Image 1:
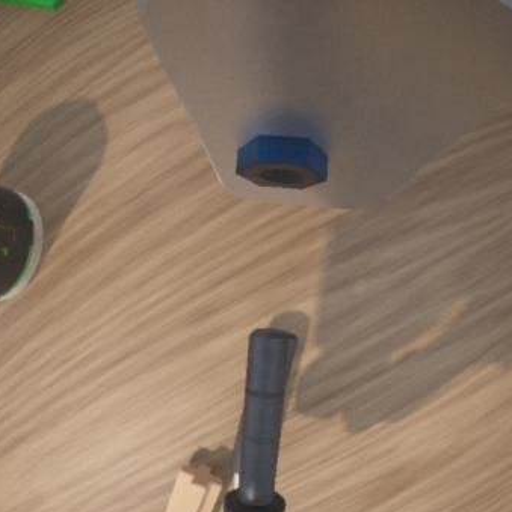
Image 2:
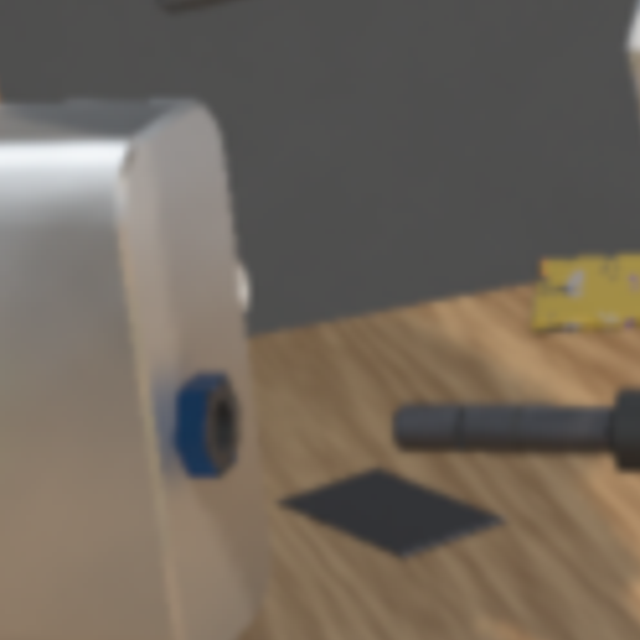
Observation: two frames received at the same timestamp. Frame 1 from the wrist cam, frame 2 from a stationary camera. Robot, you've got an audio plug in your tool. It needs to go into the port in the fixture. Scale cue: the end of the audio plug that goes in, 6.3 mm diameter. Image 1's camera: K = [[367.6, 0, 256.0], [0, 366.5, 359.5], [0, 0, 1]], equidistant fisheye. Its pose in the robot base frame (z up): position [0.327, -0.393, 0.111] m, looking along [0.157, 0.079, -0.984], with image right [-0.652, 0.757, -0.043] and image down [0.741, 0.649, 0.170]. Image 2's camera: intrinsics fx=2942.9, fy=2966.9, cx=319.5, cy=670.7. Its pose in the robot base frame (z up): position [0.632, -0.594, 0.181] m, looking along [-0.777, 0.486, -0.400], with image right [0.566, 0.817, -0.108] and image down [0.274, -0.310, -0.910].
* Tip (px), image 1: (270,330)
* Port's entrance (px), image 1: (281,176)
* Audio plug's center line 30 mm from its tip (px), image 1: (255,501)
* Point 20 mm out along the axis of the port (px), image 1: (271,302)
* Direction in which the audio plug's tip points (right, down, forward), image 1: [0.08, -0.98, -0.17]
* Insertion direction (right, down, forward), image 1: [0.08, -0.98, -0.17]
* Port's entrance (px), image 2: (222,426)
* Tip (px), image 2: (396,428)
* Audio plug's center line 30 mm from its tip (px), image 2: (621,430)
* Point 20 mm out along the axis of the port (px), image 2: (364,427)
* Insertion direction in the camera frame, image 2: [-0.94, -0.04, 0.34]
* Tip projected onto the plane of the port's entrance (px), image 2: (223,426)
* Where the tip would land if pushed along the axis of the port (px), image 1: (282,176)
